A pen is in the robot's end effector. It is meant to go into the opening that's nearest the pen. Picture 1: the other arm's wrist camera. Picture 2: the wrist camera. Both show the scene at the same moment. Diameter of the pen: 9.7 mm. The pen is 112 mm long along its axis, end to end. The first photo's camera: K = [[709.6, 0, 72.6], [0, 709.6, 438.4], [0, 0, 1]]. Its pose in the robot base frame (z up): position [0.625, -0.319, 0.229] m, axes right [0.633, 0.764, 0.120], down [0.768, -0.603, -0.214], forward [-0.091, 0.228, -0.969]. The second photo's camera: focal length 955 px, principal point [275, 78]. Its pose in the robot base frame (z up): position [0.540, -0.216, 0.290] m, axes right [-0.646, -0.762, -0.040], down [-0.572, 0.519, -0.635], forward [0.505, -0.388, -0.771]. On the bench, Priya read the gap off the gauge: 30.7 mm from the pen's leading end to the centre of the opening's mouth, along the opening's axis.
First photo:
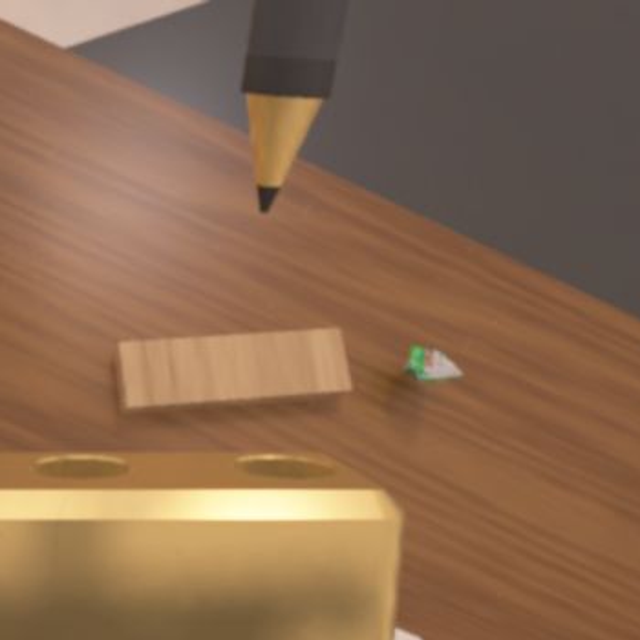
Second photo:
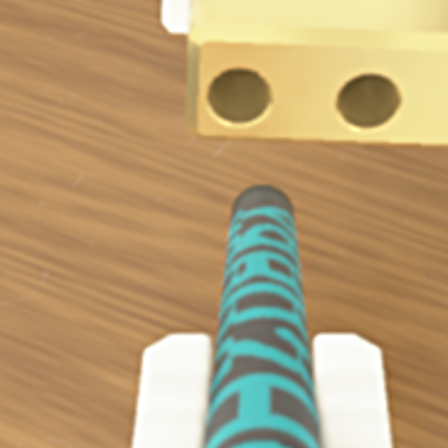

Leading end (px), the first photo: [263, 212]
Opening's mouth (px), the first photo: [283, 466]
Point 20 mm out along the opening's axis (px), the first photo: [292, 303]
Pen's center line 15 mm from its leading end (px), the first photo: [288, 70]
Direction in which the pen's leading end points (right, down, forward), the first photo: [-0.05, 0.87, 0.49]
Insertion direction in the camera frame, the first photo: [0.00, 0.98, 0.18]
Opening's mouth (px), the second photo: [239, 97]
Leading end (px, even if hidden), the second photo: [262, 192]
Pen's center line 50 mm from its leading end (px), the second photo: [262, 309]
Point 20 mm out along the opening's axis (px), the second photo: [240, 152]
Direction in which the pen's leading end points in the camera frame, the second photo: [-0.01, -0.15, 0.99]
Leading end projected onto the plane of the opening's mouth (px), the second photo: [258, 103]
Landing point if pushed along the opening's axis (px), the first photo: [252, 464]
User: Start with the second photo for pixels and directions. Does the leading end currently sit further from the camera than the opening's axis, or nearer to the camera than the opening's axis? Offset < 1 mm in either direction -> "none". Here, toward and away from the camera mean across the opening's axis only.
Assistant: Further
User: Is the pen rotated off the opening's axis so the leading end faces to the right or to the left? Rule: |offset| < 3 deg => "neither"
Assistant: neither
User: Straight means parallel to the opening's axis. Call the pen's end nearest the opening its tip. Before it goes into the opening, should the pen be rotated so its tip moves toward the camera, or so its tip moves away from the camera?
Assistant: It should be rotated so its tip moves toward the camera.
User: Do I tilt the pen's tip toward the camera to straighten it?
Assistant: Yes.
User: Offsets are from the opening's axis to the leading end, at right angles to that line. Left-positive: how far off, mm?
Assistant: -3.6 mm
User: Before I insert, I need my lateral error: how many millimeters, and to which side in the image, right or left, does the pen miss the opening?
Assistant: 3.6 mm, right
